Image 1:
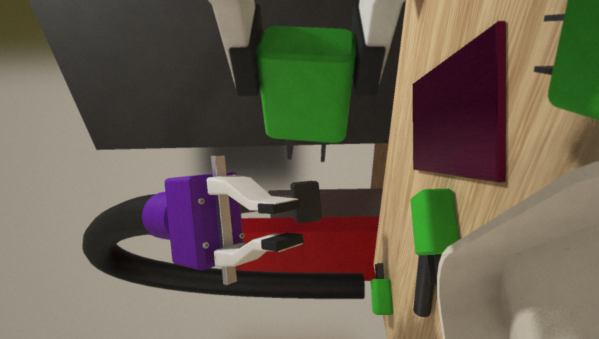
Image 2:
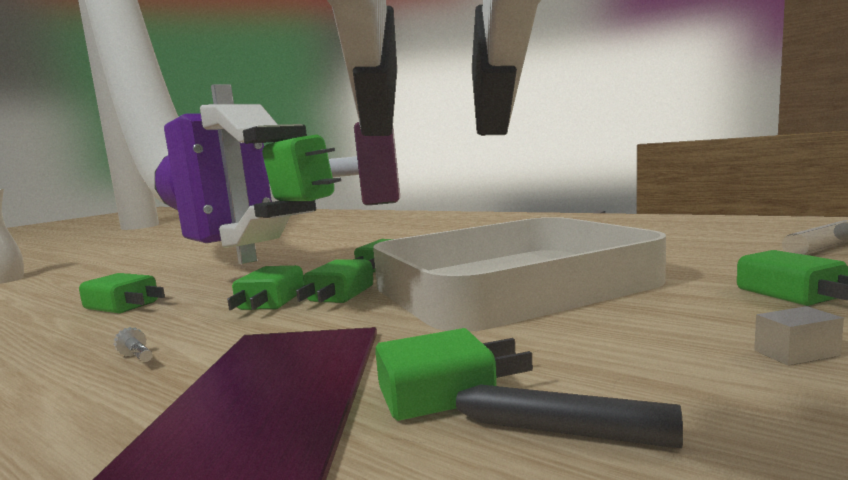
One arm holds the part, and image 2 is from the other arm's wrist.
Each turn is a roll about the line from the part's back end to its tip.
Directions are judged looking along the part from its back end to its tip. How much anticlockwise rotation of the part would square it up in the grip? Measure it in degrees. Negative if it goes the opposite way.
+6

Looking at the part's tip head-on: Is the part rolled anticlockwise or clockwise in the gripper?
Anticlockwise

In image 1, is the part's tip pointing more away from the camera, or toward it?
Away

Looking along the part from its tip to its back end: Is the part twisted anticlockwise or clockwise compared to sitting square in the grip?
Anticlockwise
